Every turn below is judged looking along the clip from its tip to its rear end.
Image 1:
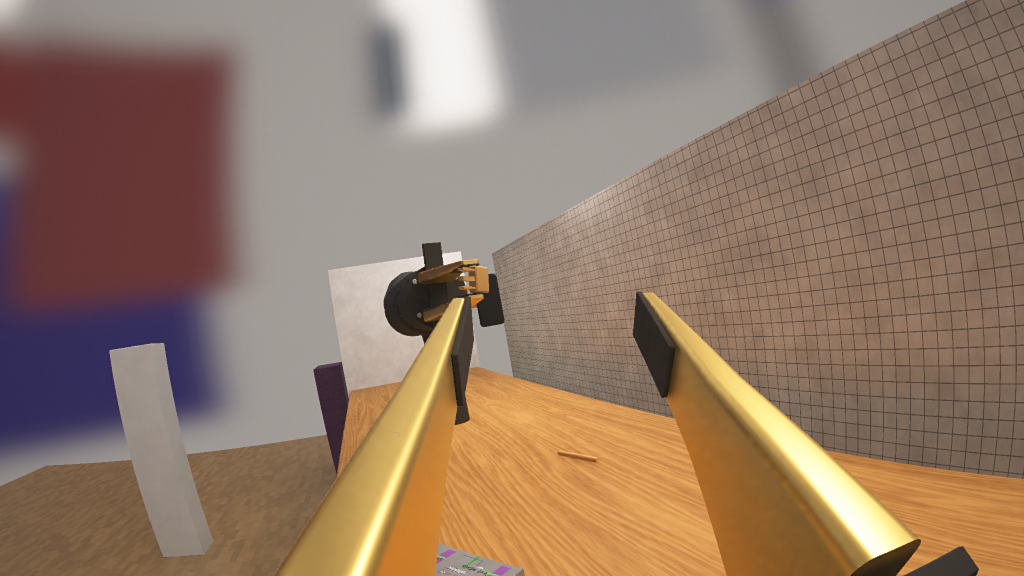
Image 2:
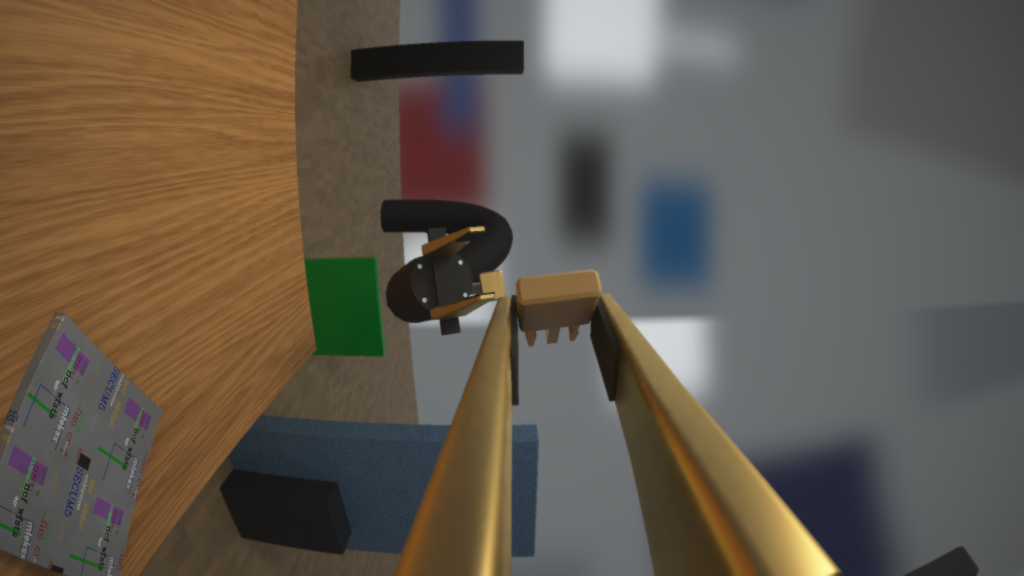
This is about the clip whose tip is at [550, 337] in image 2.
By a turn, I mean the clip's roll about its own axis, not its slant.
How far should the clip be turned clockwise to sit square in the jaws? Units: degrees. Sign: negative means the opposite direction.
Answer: -6
